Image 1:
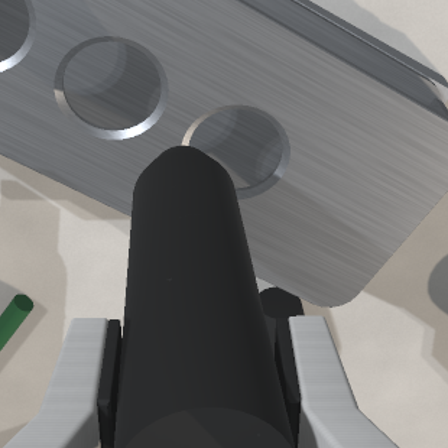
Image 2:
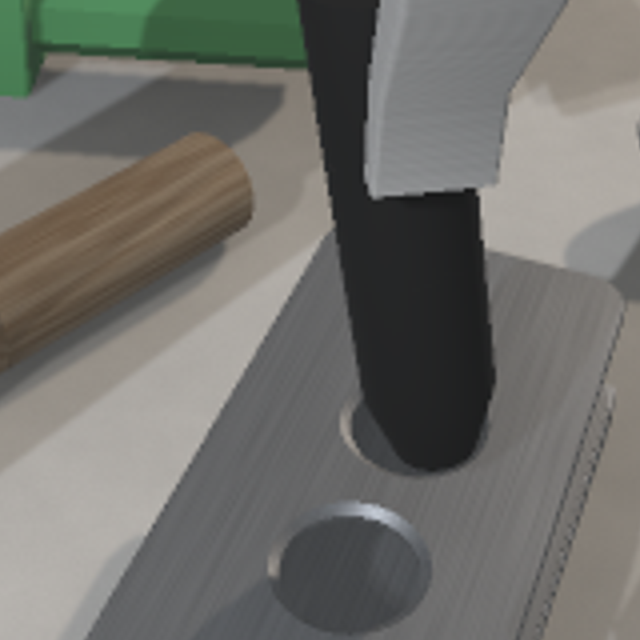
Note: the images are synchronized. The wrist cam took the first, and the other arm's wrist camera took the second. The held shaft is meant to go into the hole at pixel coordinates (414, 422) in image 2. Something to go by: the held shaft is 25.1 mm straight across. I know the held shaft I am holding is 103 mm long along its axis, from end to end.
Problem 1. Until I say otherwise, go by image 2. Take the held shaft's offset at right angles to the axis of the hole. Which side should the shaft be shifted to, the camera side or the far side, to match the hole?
The far side, 13.7 mm.
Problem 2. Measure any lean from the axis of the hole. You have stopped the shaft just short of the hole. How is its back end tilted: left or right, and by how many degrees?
Left, 9°
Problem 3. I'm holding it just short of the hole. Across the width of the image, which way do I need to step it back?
To the left.
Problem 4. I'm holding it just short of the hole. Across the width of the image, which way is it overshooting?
To the right.
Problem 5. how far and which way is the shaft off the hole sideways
4.3 mm right
